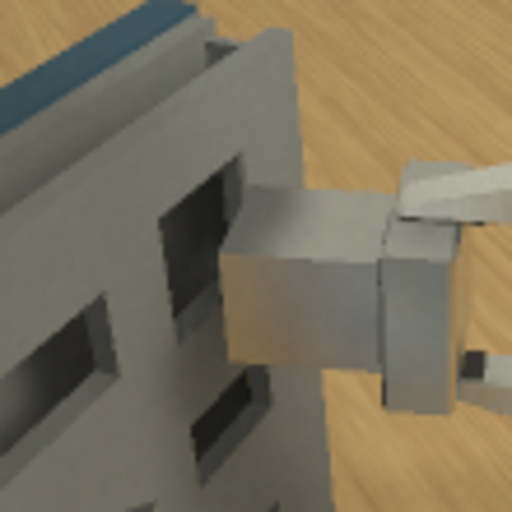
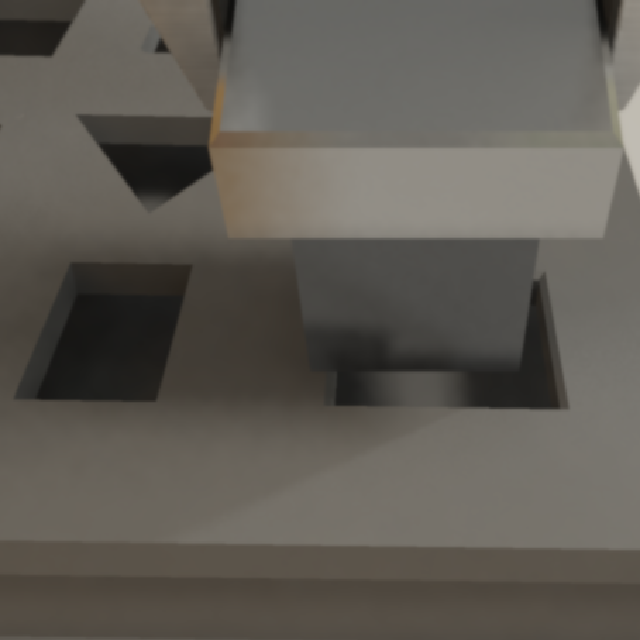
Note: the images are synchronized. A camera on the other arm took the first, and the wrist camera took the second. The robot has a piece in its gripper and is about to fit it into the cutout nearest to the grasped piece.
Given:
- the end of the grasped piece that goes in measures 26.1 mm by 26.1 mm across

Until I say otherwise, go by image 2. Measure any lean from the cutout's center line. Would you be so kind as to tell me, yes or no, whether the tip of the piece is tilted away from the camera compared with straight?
Yes

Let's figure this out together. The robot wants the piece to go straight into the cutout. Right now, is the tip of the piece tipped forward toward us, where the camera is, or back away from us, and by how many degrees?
Back away from us, 18 degrees.

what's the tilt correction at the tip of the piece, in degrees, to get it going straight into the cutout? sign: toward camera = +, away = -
+18°

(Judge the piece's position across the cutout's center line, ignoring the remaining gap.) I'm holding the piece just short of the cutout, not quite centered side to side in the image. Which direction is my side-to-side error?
Leftward.

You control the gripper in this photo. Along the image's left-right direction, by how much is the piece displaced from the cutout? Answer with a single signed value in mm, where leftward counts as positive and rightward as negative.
+4.1 mm

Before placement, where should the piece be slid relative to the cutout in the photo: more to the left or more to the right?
It should be slid more to the right.
